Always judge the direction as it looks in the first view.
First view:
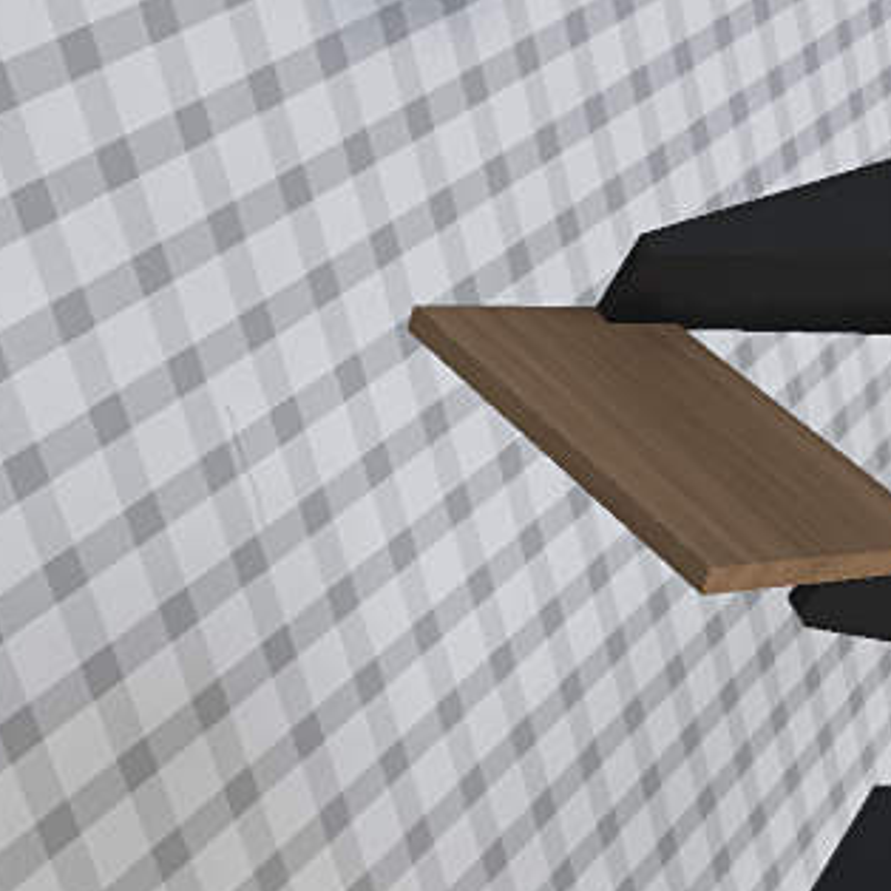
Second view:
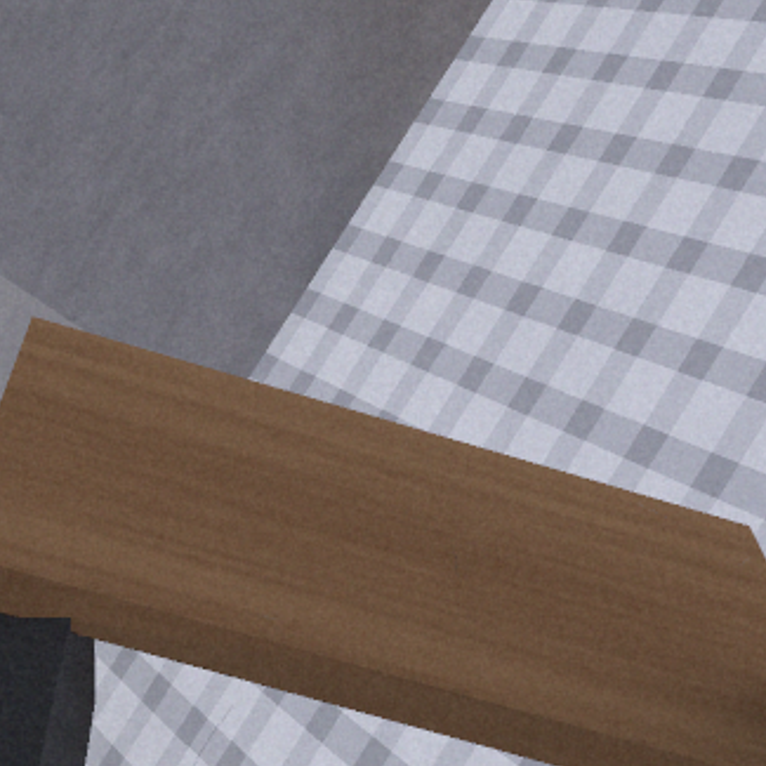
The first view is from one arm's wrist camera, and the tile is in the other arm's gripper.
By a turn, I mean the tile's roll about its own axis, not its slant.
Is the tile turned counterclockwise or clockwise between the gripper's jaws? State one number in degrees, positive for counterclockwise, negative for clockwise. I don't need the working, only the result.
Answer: 17
